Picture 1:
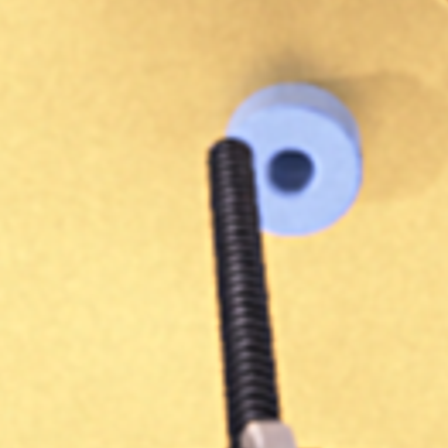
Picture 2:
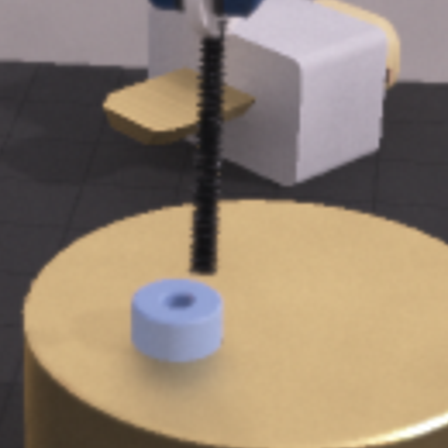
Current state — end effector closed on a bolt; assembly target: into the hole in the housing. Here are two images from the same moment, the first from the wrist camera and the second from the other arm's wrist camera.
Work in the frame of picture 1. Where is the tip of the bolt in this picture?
x=229, y=153
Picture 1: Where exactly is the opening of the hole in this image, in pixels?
x=291, y=172
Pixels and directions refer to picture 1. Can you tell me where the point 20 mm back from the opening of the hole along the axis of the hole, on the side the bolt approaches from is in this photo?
x=288, y=267
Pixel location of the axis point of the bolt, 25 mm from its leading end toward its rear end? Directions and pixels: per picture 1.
x=250, y=384
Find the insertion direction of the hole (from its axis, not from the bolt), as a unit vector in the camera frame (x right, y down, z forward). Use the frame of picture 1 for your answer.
[0.03, -0.39, 0.92]
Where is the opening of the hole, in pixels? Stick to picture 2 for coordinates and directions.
x=177, y=299
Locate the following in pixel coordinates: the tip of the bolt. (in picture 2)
x=203, y=273
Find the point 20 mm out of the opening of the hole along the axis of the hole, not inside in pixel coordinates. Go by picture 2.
x=181, y=167
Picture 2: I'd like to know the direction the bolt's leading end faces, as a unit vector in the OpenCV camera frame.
[-0.02, 0.98, 0.18]
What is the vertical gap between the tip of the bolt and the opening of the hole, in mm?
7.5 mm
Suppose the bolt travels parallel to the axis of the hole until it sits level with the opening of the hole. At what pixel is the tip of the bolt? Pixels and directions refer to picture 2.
x=201, y=321
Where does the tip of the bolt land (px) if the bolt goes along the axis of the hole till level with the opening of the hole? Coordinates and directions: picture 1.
x=234, y=123
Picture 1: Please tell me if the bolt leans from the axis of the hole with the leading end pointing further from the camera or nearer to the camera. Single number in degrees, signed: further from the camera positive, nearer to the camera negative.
-19
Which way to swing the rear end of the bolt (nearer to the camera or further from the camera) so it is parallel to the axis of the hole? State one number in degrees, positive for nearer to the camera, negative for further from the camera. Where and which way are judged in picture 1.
19
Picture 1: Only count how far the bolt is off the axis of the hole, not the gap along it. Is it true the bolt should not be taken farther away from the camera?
No
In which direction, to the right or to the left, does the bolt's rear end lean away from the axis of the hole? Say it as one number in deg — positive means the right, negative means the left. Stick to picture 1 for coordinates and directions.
7
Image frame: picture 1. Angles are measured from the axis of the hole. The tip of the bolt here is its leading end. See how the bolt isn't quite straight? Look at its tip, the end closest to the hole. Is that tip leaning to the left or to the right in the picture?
Left
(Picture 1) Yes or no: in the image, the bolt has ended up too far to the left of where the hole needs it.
Yes
